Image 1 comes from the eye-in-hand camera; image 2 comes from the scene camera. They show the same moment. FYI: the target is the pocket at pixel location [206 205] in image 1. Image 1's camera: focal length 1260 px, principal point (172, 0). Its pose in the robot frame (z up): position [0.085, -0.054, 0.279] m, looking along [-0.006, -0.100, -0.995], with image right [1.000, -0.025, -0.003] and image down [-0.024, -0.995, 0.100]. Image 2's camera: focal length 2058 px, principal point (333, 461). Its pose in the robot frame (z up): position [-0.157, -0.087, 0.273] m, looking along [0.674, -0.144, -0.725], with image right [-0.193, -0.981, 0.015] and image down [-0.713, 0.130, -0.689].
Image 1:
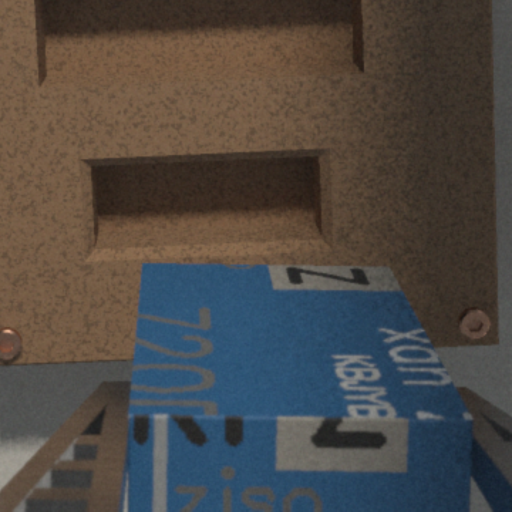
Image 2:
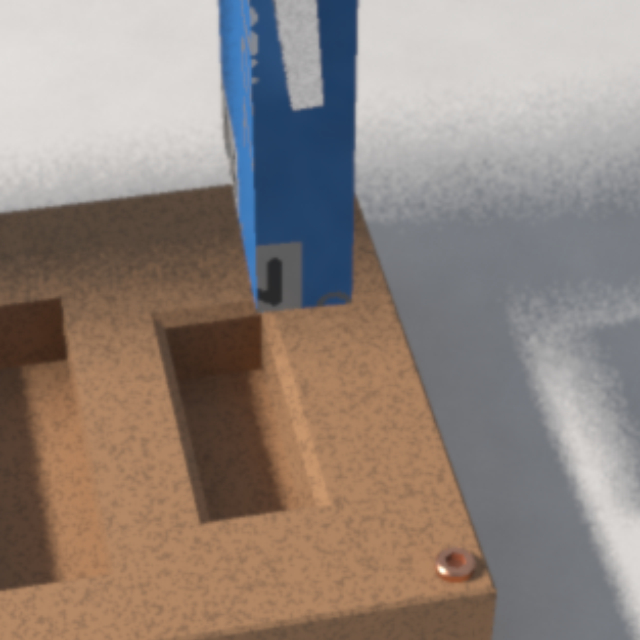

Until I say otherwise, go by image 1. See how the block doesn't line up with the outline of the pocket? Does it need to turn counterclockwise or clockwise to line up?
counterclockwise

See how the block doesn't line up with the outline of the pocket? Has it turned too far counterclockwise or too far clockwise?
clockwise

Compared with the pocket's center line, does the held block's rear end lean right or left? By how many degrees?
0°

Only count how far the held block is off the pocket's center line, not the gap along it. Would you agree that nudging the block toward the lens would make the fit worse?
No

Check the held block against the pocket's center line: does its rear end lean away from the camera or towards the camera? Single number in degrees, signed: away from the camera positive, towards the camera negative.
0
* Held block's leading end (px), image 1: (264, 304)
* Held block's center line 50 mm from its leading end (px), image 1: (289, 422)
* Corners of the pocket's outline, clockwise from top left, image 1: (89, 168), (320, 158), (323, 242), (94, 252)
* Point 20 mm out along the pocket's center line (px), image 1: (209, 232)
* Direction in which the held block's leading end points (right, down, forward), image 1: [0.00, -0.09, 1.00]
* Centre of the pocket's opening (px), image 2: (236, 405)
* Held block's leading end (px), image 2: (284, 218)
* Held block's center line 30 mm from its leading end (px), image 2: (283, 65)
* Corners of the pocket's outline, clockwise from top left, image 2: (163, 319), (261, 306), (316, 497), (209, 513)
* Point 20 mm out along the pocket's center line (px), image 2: (234, 318)
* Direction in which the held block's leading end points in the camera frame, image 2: [-0.01, 0.69, 0.73]
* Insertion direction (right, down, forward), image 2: [-0.02, 0.69, 0.72]
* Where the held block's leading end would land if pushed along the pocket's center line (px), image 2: (285, 360)
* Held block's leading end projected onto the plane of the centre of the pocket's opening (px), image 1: (253, 251)
